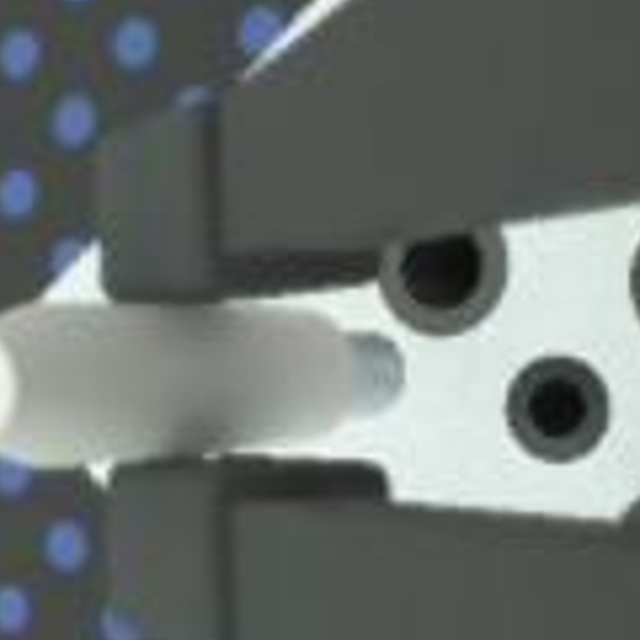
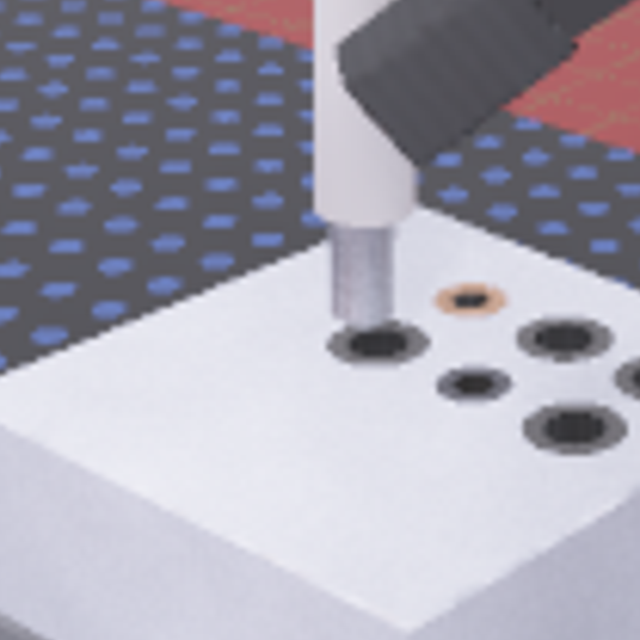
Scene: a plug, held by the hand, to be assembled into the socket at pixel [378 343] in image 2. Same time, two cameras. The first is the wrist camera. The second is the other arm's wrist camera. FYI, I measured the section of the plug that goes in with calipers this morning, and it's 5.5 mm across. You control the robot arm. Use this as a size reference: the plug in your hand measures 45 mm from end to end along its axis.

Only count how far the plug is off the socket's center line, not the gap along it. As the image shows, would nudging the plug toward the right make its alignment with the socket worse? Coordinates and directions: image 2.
No
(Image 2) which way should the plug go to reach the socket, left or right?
right
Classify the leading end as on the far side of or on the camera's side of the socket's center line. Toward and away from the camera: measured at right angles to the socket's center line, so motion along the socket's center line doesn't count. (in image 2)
camera's side
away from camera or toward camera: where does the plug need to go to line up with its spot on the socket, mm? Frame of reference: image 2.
away from camera, 7.0 mm
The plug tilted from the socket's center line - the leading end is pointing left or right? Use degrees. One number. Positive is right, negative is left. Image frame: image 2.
-4
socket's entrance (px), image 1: (441, 266)
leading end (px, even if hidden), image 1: (371, 373)
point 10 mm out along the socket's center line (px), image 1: (363, 262)
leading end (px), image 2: (361, 318)
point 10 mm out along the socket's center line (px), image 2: (372, 246)
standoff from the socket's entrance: 6.3 mm
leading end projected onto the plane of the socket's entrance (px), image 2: (366, 380)
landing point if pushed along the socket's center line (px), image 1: (419, 372)
